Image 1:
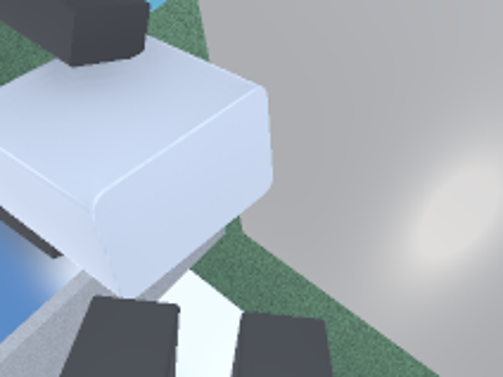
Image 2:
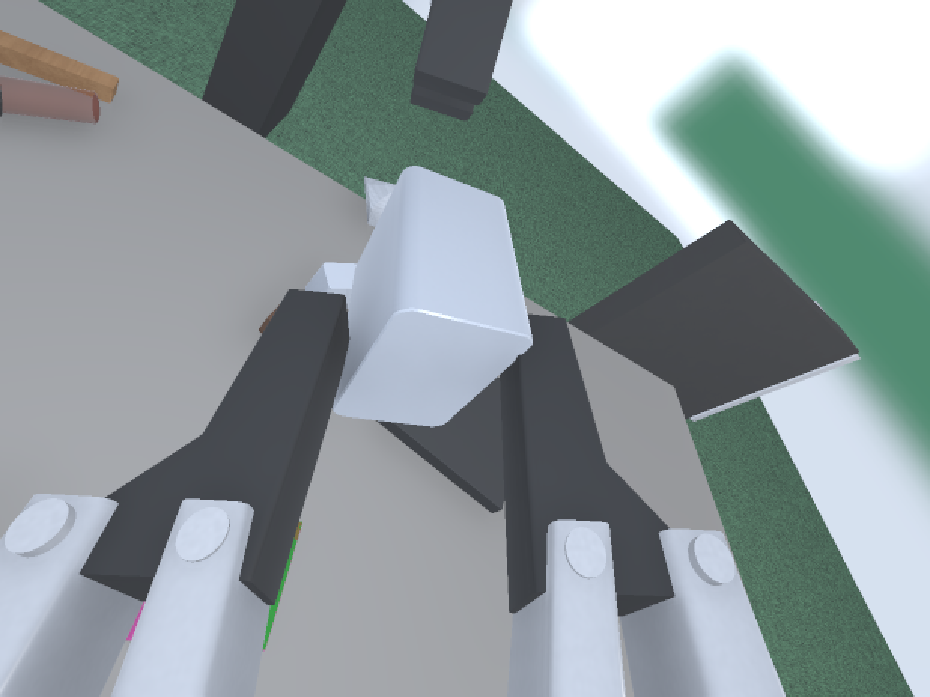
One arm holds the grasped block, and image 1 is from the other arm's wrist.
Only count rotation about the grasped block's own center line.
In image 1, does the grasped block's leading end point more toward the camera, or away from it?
toward
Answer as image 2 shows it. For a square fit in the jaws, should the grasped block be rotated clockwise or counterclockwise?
counterclockwise
